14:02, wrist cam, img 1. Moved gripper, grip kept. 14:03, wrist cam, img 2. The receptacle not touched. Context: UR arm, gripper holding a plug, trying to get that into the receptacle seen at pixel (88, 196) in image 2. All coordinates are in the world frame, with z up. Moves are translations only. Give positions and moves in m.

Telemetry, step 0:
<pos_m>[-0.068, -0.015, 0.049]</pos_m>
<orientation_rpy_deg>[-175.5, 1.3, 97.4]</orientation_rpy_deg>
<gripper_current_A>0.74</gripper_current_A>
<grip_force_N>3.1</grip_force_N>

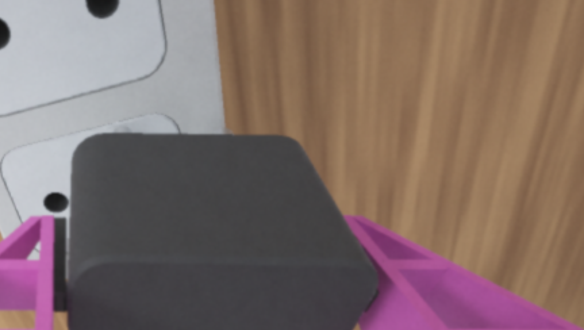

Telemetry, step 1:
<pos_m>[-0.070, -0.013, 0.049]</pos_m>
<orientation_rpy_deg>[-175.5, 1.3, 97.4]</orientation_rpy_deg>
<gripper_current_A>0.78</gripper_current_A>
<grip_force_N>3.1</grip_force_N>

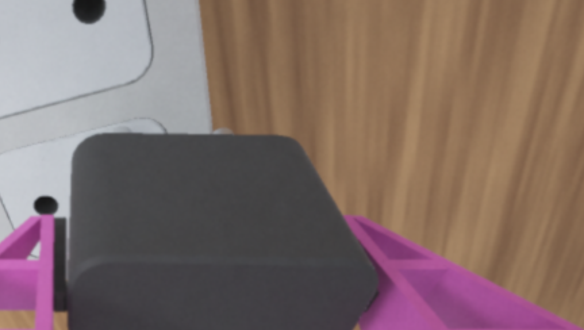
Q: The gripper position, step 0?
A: [-0.068, -0.015, 0.049]

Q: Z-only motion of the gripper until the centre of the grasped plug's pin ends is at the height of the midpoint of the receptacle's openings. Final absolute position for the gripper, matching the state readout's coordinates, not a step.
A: [-0.070, -0.013, 0.048]
